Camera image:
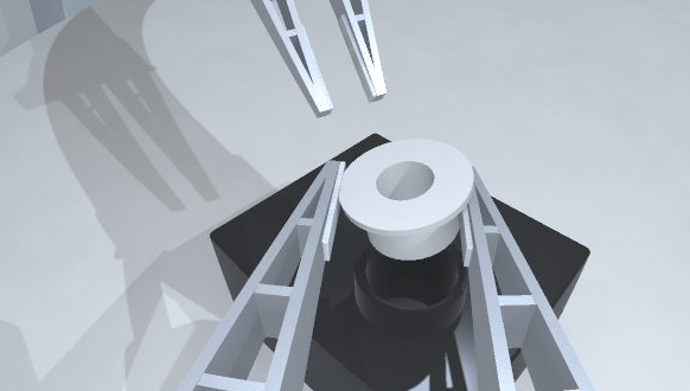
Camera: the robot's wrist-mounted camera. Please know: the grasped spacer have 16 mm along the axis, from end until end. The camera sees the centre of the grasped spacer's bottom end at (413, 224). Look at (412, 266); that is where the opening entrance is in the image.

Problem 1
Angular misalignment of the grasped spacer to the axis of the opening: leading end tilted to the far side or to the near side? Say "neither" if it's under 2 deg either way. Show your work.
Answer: If it were straight, the grasped spacer would be seen about 44° from end-on
It's seen about 44° from end-on
Its tail end leans 44 - 44 = 0°
Final answer: neither
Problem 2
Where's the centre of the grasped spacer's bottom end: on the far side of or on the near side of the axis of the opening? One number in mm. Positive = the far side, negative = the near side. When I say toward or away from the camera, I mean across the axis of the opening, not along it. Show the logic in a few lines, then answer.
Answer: Leading end at (413, 224), opening at (412, 266)
Gap along the axis ≈ 17.7 mm
Pushed straight in, it lands at (410, 264)
Its miss has a component of 1.9 px to the far side
Scale that way ≈ 2.57 px/mm
Offset = 1.9 / 2.57 = 0.7 mm
Final answer: 0.7
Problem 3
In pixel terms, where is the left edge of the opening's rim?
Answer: (366, 262)
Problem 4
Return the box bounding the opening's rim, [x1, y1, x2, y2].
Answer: [366, 232, 458, 304]
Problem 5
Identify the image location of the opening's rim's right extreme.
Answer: (458, 269)
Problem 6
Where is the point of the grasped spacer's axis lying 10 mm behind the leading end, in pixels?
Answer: (408, 198)
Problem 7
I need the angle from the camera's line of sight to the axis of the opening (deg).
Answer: 39
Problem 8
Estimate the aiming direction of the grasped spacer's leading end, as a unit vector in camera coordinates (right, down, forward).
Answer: [0.15, 0.83, 0.54]
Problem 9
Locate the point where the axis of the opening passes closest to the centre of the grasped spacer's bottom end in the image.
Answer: (415, 226)
